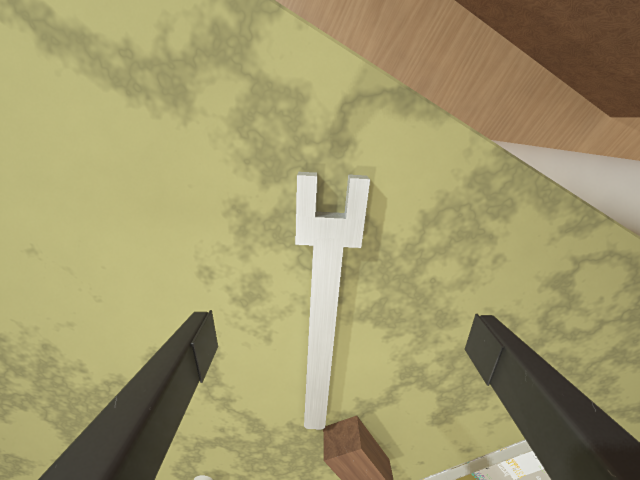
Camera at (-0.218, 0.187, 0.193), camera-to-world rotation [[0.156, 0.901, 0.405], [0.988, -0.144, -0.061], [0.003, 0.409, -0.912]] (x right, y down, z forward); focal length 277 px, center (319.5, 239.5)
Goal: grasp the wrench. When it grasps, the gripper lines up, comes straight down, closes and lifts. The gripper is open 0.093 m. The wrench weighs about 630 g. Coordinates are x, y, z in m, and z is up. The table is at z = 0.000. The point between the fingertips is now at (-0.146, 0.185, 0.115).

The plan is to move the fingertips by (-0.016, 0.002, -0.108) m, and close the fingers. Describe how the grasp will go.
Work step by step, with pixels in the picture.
Open fingertips: (263, 202) and (396, 204)
Their height above the table: 0.007 m
Way in: clear.
The fingers overlap it by 0.006 m from their tips.
Width at the pads: 0.047 m
Once gripped, the pads press on it head-on.
Weight: about 630 g
Center of mass: (322, 315), 0.096 m horizontally from the middle of where it's gripped
That's more twist than the pads can resist.
Answer: It swings in the fingers, since they grip too far from its center of mass.

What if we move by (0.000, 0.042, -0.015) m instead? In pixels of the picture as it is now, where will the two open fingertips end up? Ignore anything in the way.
(327, 289) and (555, 292)

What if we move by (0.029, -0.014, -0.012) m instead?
(216, 363) and (421, 365)

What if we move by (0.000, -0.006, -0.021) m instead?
(217, 296) and (430, 299)

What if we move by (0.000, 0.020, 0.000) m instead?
(268, 321) and (524, 325)

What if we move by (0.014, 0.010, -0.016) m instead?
(260, 325) and (473, 327)

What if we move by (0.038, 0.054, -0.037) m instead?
(359, 323) and (533, 325)

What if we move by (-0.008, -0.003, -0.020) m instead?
(218, 282) and (439, 285)

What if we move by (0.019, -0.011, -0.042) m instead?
(233, 304) and (407, 306)
